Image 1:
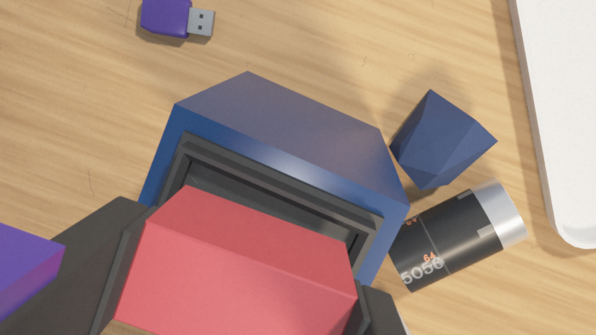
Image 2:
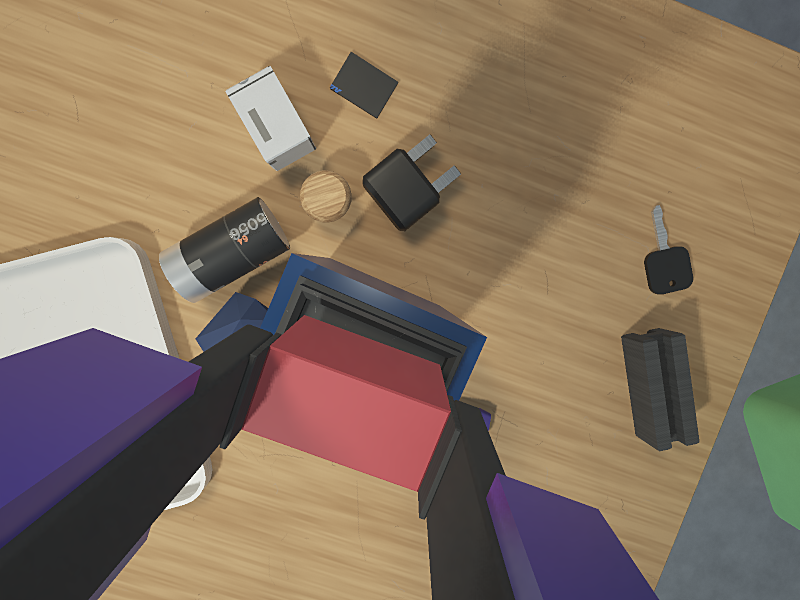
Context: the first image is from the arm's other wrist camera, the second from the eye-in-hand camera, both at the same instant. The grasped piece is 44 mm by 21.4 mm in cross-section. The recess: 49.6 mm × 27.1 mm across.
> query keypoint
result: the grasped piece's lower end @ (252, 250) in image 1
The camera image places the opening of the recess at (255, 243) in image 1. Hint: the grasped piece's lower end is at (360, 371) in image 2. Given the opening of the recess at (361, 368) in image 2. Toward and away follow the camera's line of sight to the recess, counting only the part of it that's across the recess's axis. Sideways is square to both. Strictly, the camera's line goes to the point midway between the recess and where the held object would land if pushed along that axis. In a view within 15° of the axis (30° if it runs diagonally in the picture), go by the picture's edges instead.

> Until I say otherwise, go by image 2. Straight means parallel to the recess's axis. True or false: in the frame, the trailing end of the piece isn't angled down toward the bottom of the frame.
False
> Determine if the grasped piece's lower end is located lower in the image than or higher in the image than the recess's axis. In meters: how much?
higher, 0.0001 m
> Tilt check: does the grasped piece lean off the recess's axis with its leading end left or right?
right
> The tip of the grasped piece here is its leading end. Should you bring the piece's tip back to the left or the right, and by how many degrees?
The left, 3.3°
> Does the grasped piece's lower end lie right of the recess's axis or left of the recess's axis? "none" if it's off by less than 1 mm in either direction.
none
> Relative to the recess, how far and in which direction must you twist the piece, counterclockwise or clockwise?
Twist it 3.0° clockwise.
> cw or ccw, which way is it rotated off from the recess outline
ccw
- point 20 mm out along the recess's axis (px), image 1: (242, 273)
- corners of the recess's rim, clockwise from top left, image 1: (188, 162), (359, 236), (318, 320), (154, 249)
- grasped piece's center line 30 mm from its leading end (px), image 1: (239, 293)
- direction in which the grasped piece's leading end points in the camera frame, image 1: [0.01, -0.15, 0.99]
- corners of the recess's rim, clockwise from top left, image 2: (305, 298), (449, 359), (415, 435), (272, 376)
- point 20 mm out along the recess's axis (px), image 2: (358, 383)
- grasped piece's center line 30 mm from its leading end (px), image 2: (349, 407)
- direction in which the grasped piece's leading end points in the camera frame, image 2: [0.01, -0.15, 0.99]
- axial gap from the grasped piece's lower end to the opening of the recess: 0.0050 m
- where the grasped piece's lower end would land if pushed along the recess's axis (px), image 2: (361, 367)
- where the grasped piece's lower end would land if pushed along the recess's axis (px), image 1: (254, 243)
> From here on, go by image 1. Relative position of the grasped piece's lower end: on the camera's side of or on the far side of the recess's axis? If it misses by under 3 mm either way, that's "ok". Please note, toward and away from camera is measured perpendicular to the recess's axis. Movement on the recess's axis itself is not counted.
ok
